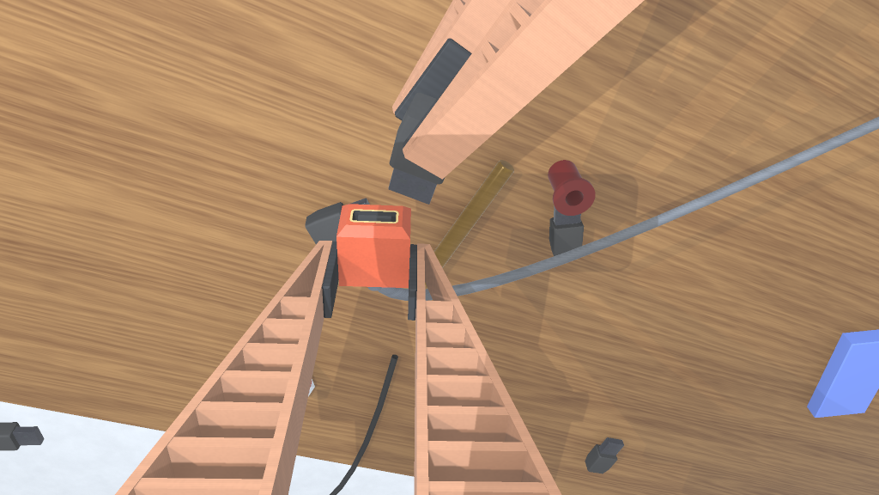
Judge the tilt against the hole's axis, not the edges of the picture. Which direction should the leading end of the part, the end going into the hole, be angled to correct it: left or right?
right
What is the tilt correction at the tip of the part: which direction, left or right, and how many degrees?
Right, 9°
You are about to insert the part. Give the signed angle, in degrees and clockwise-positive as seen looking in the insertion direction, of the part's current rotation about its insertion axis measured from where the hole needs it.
+14°
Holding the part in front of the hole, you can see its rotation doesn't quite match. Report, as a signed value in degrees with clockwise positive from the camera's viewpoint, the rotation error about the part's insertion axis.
+14 degrees
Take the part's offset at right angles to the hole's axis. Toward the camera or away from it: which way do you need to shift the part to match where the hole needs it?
Away
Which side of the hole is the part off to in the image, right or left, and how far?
Right, 10 mm
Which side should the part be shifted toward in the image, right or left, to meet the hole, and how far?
Left, 10 mm
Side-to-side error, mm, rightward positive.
10 mm
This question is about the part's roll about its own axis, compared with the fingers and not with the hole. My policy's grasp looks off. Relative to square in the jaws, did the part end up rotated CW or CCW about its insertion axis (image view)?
CW
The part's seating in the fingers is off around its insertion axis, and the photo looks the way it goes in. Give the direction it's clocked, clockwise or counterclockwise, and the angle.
clockwise, 21°
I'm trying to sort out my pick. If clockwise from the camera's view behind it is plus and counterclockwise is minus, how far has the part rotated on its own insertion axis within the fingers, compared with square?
21°
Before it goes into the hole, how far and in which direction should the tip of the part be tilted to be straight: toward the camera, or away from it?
19° toward the camera
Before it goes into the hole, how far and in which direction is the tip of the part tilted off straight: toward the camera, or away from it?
19° away from the camera
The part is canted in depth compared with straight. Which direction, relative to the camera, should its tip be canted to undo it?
Toward the camera
